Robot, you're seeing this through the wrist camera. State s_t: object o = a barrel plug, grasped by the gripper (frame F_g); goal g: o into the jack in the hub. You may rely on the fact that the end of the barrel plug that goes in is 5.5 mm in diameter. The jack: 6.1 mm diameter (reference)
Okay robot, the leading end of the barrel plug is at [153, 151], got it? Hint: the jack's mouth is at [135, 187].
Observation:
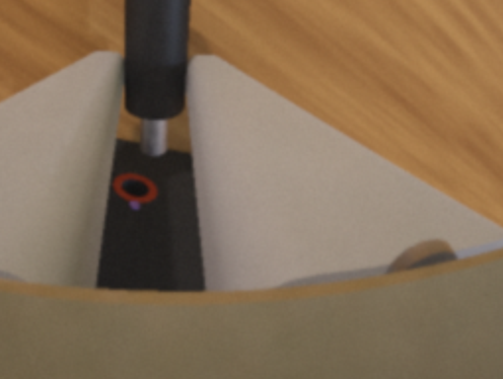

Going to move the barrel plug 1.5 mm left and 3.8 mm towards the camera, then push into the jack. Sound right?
Not yet. Swing the barrel plug's rear end 12° right, pivoting on its tip. Then make that move, and guide it straight in.
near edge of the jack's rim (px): [132, 196]
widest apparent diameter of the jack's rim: 29 px
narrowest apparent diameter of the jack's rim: 17 px
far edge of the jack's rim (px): [137, 179]
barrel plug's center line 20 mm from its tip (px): [155, 63]
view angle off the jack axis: 52°
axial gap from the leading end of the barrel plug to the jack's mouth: 7.9 mm
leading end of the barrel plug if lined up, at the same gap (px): [143, 158]
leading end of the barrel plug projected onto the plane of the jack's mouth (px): [145, 179]
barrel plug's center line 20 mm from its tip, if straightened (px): [177, 66]
